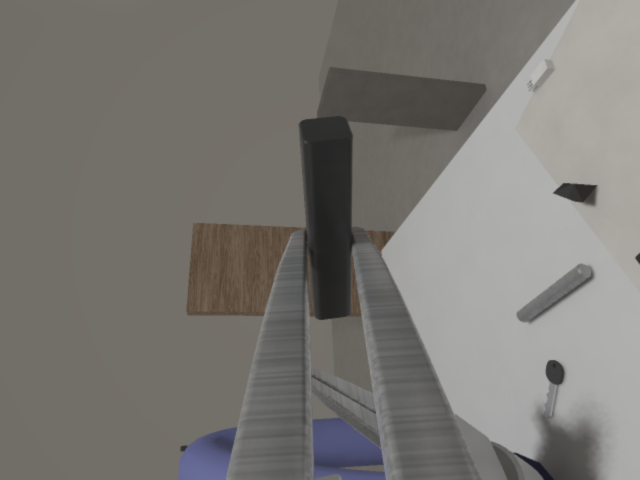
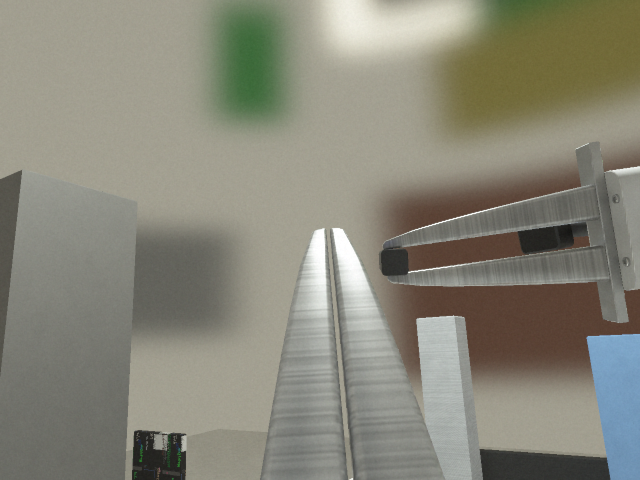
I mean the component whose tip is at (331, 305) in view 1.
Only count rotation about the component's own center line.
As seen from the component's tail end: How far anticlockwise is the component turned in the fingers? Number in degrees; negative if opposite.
5

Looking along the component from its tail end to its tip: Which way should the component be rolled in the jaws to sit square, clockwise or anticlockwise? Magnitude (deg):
clockwise, 5 degrees

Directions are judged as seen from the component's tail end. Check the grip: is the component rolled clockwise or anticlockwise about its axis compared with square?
anticlockwise
